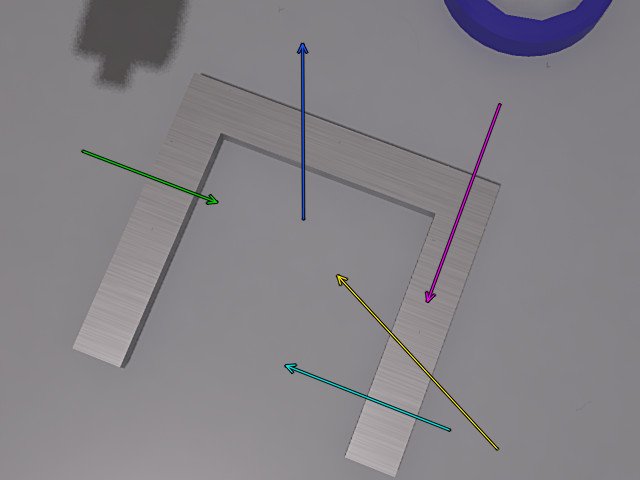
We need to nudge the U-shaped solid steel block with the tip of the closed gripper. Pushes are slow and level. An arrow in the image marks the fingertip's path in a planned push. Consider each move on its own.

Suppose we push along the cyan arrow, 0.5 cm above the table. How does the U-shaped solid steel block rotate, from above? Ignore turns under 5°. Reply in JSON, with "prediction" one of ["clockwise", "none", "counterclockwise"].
{"prediction": "clockwise"}

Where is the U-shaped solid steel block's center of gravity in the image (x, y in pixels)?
(303, 235)

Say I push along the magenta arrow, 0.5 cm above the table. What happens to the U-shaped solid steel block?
It slides, and turns clockwise by about 30° (seen from above).
